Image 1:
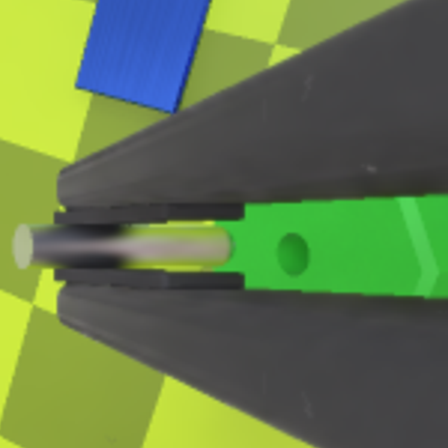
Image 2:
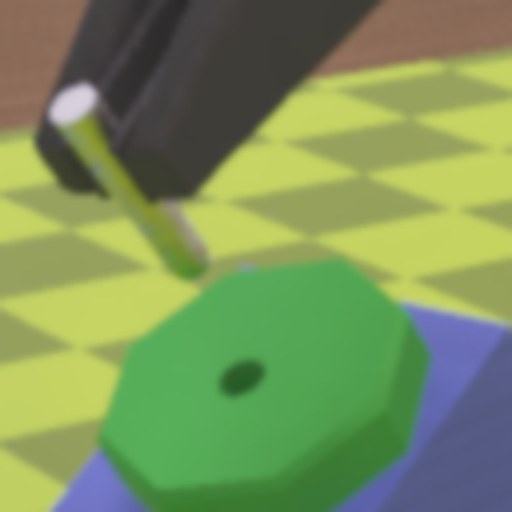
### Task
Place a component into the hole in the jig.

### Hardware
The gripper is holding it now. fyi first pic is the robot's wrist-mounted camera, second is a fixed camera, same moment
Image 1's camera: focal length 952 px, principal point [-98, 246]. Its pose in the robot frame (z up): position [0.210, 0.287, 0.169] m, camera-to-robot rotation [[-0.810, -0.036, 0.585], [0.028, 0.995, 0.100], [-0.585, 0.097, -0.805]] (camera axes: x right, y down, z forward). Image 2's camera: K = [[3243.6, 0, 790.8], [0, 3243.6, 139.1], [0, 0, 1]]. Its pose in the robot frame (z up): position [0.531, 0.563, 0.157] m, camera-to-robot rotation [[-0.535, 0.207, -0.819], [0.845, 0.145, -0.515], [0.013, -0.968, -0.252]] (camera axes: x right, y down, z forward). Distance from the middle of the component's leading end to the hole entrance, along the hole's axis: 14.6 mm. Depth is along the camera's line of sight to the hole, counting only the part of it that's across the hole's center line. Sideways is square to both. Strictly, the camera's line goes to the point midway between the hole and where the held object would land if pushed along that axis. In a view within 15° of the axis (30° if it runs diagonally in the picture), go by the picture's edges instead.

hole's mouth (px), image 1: [292, 254]
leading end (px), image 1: [230, 246]
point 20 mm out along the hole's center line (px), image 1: [179, 264]
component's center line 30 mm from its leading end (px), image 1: [26, 246]
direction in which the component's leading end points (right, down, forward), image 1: [0.95, 0.00, 0.31]
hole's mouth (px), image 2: [241, 378]
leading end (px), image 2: [198, 272]
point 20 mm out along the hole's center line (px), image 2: [177, 267]
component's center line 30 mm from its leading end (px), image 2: [74, 107]
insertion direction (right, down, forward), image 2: [0.27, 0.71, 0.65]
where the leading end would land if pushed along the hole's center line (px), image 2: [243, 352]
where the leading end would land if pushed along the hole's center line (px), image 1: [313, 239]
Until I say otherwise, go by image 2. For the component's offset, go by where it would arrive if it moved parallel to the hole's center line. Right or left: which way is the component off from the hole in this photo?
It's off to the right.
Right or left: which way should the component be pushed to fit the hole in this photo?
It should be pushed to the left.
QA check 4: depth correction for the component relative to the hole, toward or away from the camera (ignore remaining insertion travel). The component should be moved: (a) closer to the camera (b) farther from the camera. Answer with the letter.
a
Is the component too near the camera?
No
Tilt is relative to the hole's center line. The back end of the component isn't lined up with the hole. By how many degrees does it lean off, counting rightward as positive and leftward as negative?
-6°
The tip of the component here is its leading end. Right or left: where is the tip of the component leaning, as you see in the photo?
right
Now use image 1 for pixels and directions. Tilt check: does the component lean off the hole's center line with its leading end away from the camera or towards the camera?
towards
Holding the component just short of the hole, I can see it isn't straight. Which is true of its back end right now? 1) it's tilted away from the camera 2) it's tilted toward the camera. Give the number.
1
